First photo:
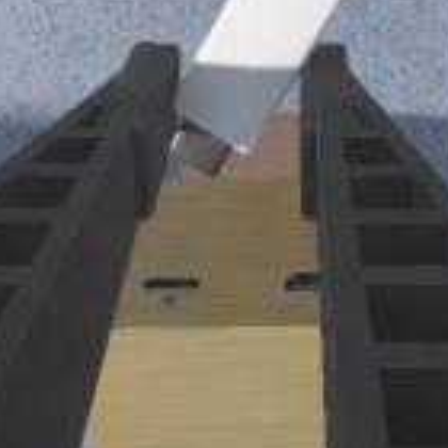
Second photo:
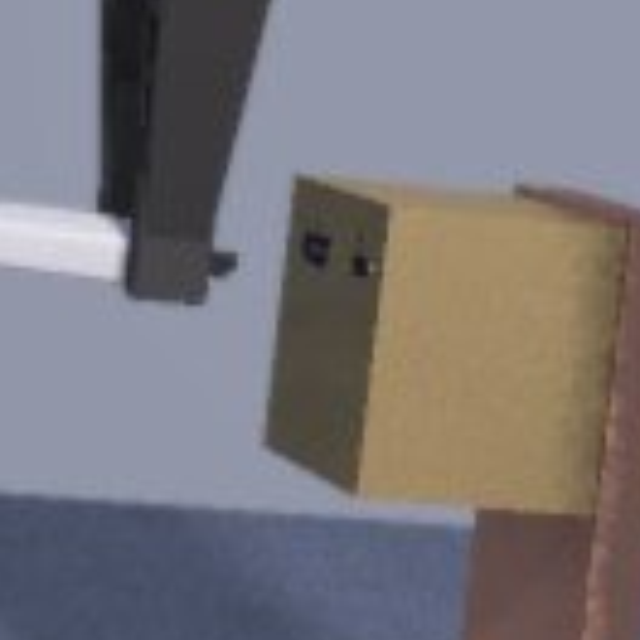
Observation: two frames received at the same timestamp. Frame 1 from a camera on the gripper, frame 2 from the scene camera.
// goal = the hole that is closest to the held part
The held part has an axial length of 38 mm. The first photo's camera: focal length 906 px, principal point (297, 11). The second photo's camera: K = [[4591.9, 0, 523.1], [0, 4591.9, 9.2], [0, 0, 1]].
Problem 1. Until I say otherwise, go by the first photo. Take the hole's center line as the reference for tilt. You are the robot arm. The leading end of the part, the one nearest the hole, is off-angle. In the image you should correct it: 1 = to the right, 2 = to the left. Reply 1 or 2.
1

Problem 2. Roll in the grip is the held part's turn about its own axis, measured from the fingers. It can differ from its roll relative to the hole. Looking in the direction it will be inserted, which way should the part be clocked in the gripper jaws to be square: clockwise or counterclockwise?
Counterclockwise

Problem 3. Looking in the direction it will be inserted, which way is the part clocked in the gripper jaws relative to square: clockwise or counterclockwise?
Clockwise

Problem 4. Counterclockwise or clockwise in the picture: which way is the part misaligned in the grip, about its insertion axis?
clockwise

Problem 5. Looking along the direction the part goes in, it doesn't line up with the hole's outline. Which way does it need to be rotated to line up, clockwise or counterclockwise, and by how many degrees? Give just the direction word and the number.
counterclockwise 10

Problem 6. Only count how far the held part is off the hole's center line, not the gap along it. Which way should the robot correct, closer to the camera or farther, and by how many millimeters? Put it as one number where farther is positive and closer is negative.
-1 mm

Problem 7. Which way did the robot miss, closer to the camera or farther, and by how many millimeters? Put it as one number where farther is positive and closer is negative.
+1 mm

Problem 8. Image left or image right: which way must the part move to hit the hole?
Image left
